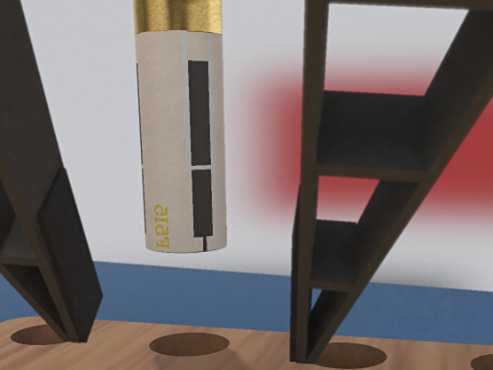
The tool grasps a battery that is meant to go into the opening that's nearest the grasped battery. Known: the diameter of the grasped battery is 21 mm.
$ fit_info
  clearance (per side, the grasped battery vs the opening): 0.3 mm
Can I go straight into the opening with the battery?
Yes. It's lined up and straight, so slide it straight in.
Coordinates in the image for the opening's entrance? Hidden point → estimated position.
(189, 343)
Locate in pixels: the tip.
(186, 246)
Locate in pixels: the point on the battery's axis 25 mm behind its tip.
(182, 147)
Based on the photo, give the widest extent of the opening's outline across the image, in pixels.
81 px
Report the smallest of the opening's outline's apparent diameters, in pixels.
24 px
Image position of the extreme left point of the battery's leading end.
(145, 247)
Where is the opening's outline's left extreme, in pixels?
(149, 345)
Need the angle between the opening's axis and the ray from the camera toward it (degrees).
73°
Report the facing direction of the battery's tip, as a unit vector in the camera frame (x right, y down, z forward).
[0.01, 0.96, 0.26]
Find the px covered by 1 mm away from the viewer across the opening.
1.1
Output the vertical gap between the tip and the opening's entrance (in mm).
26 mm
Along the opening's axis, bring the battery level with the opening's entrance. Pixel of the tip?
(190, 343)
